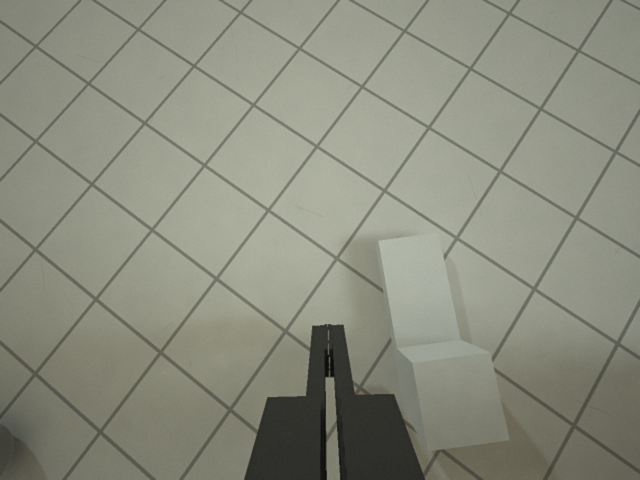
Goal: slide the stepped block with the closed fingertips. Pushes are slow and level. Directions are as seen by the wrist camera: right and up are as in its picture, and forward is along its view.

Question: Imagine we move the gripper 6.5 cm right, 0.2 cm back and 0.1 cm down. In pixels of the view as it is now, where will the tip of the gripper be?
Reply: [453, 339]

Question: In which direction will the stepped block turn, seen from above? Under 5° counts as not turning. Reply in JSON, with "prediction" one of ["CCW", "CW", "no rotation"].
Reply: {"prediction": "no rotation"}
